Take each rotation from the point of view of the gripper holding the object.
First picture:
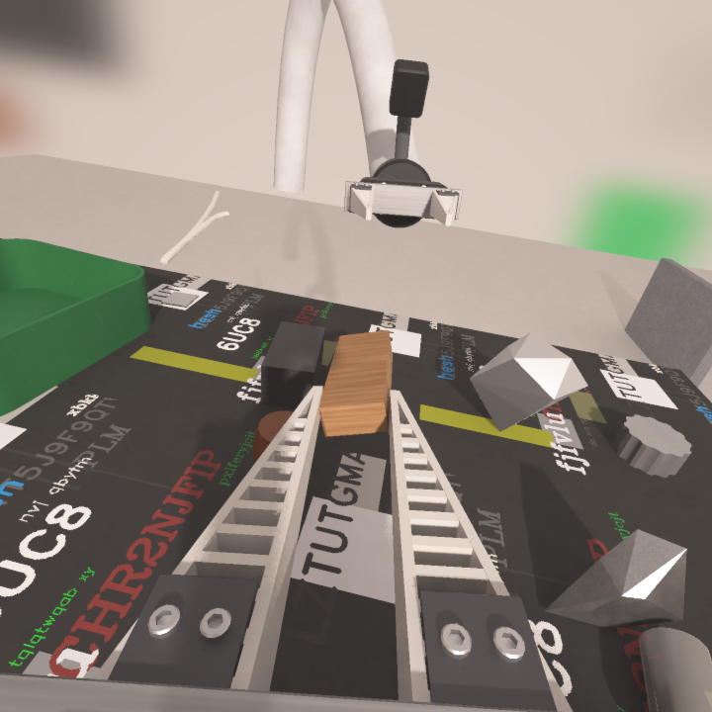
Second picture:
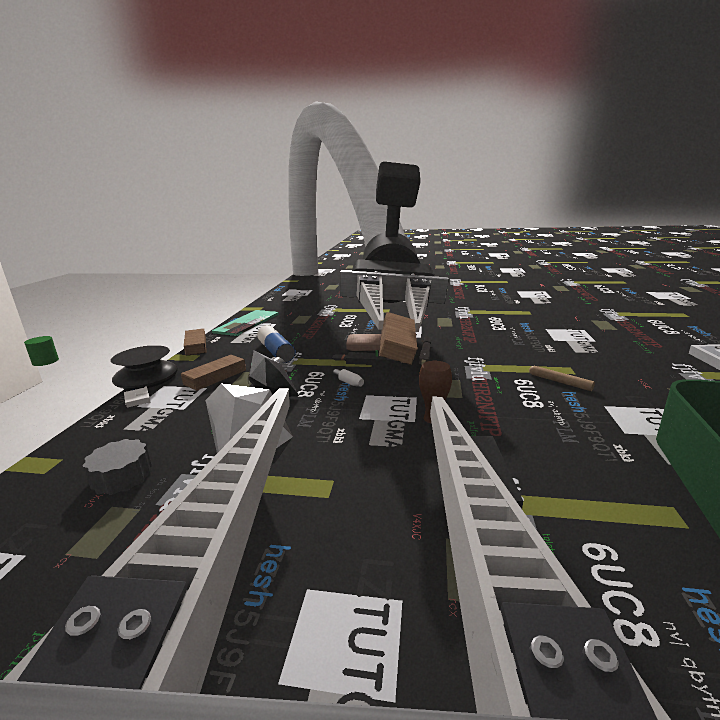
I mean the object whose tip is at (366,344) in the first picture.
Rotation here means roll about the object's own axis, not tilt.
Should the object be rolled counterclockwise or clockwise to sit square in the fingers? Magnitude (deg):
12° clockwise
